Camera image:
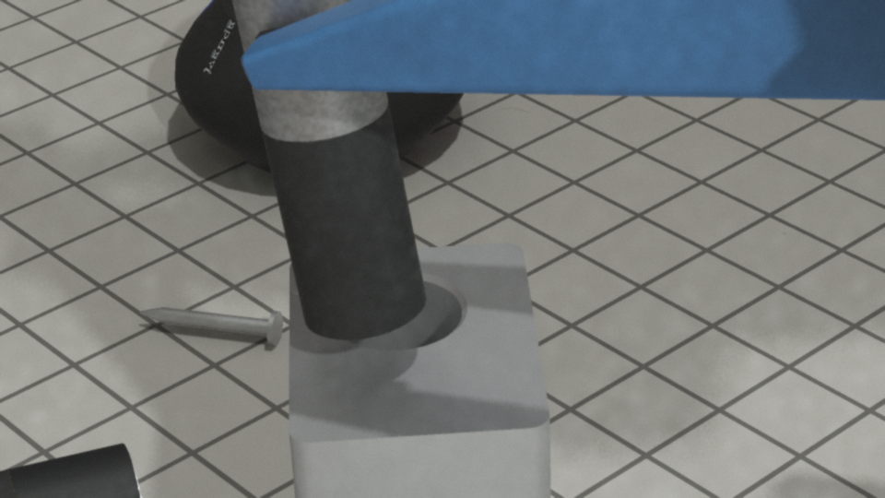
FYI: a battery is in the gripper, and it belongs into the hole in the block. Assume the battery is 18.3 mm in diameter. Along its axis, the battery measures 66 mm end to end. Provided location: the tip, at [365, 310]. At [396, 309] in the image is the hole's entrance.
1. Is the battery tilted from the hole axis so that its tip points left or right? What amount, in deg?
Right, 7 deg
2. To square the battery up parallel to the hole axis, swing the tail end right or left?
Right
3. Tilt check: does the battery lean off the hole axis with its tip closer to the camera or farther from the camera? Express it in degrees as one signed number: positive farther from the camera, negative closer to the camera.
-6
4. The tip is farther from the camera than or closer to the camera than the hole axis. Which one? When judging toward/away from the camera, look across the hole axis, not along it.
Closer
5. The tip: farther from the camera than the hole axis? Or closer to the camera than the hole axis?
Closer
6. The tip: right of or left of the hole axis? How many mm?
Left, 4.6 mm
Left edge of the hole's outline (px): [331, 314]
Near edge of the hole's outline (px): [399, 347]
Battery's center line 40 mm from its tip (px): [313, 61]
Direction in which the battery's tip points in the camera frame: [0.17, 0.88, 0.45]
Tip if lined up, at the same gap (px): [393, 264]
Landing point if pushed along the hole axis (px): [368, 356]
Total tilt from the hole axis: 9 deg
